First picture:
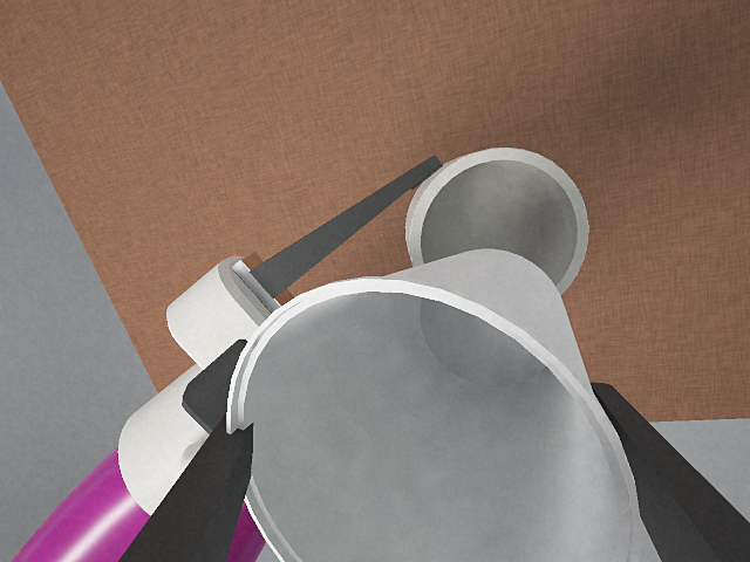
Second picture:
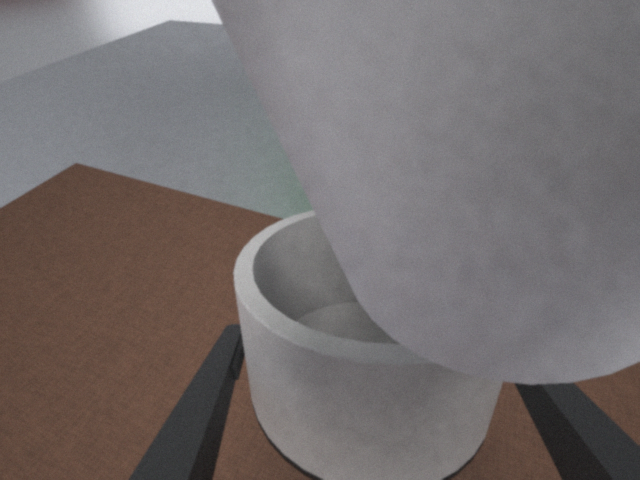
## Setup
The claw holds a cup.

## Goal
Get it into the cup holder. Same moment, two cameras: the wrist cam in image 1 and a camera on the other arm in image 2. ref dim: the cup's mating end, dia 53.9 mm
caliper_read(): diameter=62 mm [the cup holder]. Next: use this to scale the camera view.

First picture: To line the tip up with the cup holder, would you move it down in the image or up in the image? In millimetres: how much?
27 mm up

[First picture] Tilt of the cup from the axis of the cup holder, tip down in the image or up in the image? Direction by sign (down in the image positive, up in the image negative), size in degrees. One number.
0.0

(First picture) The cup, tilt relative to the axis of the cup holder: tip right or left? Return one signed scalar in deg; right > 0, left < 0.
22.4
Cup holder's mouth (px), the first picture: [498, 240]
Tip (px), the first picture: [487, 320]
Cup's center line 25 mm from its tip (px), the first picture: [474, 343]
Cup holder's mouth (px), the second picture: [374, 257]
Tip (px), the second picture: [492, 233]
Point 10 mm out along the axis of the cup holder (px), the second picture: [376, 221]
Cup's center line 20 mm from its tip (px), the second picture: [503, 134]
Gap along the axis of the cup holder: 18 mm
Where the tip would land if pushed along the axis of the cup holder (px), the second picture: [473, 313]
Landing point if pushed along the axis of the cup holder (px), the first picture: [477, 306]

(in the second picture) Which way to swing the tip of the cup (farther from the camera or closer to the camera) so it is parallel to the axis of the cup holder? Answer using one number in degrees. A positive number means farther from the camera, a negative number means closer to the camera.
-20.9
